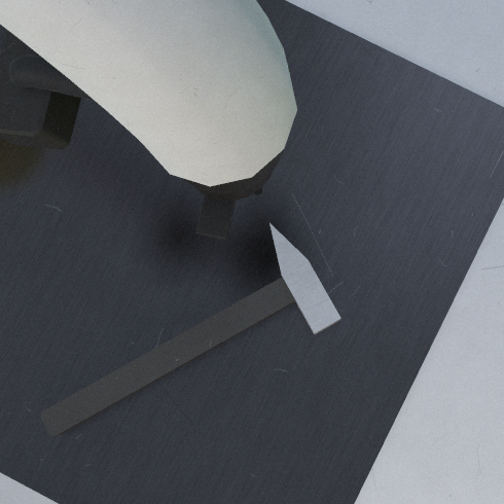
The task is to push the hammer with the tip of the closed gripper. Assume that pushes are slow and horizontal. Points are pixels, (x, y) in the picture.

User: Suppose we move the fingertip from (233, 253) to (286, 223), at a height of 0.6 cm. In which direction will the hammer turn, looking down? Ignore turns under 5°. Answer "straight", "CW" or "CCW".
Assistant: CW
